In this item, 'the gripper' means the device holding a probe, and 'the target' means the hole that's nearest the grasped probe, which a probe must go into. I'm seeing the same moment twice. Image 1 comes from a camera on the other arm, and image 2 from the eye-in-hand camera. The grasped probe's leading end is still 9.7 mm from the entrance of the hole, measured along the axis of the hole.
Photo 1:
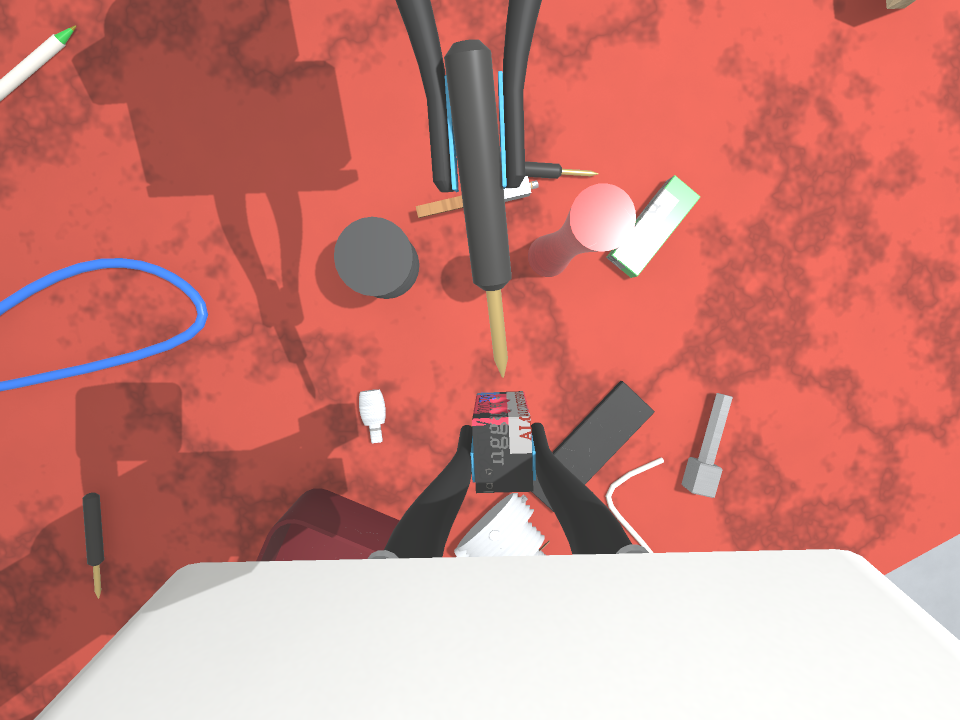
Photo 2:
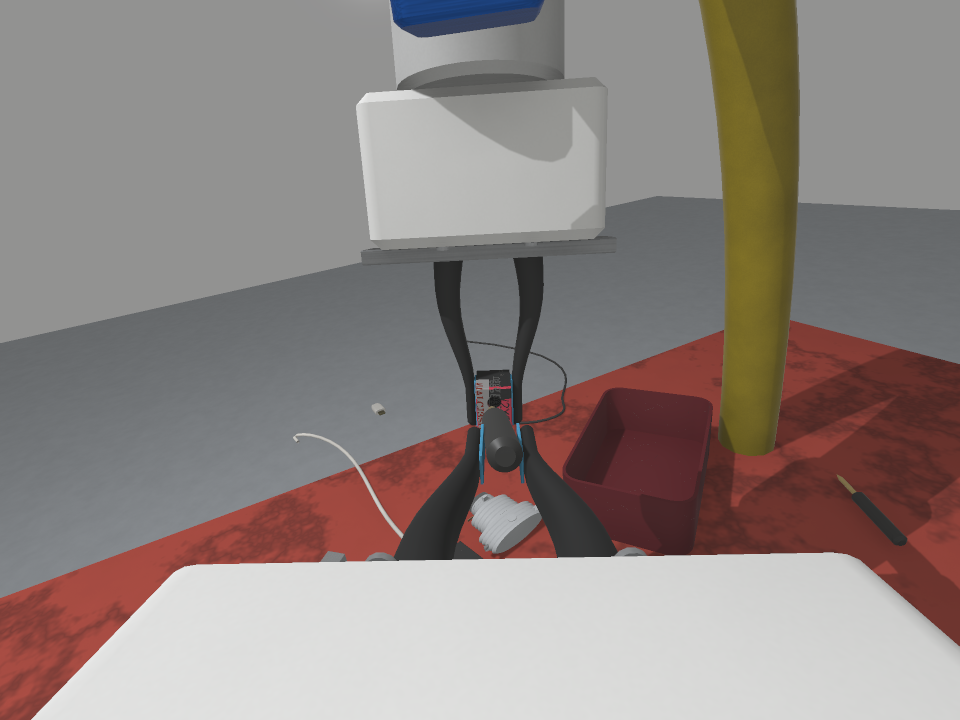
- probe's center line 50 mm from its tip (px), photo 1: (480, 174)
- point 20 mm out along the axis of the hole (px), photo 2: (494, 426)
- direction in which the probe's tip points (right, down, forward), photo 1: [0.12, 0.89, 0.44]
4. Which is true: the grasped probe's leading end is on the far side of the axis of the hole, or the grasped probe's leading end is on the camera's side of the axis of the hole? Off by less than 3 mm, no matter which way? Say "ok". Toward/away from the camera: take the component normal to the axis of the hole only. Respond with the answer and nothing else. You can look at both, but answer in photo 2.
ok
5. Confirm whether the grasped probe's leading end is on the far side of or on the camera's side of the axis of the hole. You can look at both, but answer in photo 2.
camera's side
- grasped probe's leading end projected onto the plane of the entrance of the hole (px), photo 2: (491, 398)
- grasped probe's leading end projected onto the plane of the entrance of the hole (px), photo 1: (504, 412)
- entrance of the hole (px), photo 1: (499, 410)
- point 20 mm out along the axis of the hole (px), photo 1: (496, 337)
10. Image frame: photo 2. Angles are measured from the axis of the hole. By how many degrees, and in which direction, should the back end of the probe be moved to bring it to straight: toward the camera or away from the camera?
18°, away from the camera
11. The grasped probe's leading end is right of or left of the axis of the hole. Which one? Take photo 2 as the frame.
left
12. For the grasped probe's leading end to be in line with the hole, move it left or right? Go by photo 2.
right
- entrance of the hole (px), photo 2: (494, 403)
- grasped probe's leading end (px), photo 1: (502, 377)
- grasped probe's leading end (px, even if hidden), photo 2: (491, 408)
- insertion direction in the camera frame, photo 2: [0.03, -0.35, 0.94]
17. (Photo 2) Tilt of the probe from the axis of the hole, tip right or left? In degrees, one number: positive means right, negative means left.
-3
